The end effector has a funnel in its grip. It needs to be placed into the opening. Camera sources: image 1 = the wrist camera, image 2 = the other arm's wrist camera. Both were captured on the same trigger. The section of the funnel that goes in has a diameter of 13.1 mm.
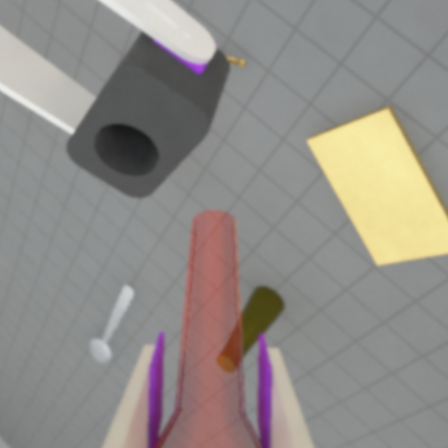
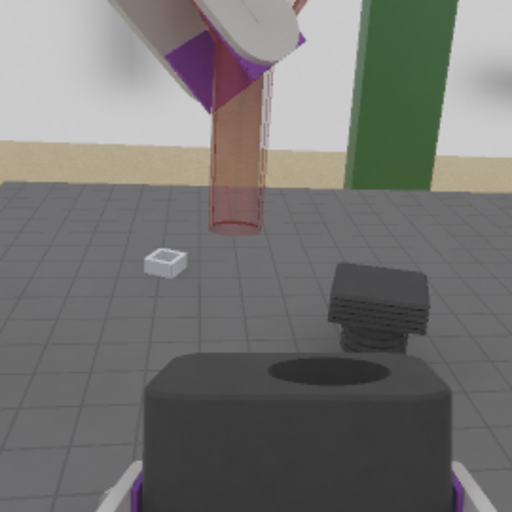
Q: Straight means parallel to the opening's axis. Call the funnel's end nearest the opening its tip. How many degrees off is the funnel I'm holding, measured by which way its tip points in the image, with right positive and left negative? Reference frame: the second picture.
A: -2°
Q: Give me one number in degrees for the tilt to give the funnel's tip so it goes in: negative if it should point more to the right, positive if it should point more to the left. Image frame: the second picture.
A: -2°
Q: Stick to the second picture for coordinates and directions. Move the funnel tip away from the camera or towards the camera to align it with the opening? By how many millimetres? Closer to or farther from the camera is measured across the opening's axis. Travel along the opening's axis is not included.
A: Towards, 25.0 mm
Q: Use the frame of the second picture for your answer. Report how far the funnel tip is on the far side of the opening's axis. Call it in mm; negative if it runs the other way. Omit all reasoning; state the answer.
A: 25.0
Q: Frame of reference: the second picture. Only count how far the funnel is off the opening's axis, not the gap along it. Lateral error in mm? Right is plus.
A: -16.4 mm
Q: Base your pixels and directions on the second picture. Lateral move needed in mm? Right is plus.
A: 16.4 mm
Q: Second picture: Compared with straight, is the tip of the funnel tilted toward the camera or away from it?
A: The tip is tilted 13° toward the camera.
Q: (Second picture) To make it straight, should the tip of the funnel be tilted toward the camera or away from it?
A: The tip should be tilted 13° away from the camera.
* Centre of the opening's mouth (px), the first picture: (126,150)
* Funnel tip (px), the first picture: (214,222)
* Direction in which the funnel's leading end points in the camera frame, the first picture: [0.02, -0.74, 0.68]
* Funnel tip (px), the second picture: (234,230)
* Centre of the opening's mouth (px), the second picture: (328,370)
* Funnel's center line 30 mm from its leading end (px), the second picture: (242,90)
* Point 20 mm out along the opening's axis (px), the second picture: (329,241)
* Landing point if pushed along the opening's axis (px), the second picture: (233,341)
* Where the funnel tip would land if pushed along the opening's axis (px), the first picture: (230,163)
